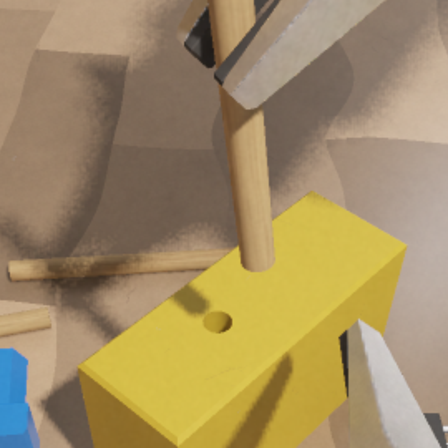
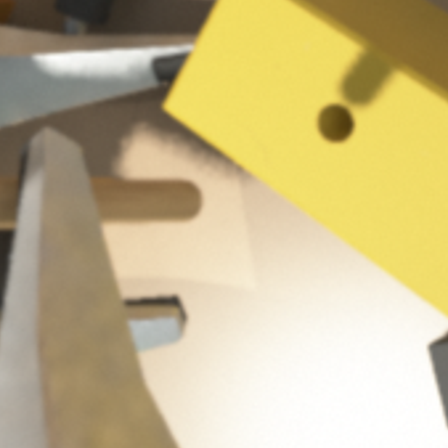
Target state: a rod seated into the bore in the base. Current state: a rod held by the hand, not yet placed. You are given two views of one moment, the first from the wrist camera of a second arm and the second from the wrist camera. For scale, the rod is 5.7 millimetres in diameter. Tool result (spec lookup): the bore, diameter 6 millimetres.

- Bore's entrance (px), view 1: [217, 322]
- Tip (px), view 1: [257, 260]
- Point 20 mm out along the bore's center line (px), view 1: [218, 247]
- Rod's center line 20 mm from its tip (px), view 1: [247, 156]
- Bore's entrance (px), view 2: [335, 123]
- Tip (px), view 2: [184, 200]
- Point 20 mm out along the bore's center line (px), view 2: [271, 136]
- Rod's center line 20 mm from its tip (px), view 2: [102, 201]
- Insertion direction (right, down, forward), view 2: [0.62, -0.07, 0.78]
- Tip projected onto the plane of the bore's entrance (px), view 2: [277, 176]
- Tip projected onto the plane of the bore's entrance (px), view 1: [250, 364]
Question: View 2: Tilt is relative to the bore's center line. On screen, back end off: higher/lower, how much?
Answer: Higher, 7°
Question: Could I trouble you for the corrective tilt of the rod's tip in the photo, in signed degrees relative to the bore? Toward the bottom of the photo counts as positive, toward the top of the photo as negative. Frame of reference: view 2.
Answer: -7°
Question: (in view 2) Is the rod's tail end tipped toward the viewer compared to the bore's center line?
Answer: Yes
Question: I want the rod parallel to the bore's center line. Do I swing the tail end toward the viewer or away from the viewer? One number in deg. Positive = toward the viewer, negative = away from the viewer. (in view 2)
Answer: -3
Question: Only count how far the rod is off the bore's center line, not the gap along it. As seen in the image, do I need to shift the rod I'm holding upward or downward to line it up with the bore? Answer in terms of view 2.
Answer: upward
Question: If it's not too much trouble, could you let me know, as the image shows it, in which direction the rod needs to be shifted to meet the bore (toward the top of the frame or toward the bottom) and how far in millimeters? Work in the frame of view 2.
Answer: Toward the top of the frame, 5.7 mm
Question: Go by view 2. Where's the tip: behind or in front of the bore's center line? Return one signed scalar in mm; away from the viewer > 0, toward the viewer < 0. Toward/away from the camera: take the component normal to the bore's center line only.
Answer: 11.3
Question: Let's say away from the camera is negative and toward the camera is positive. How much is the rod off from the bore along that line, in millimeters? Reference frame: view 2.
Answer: -11.3 mm
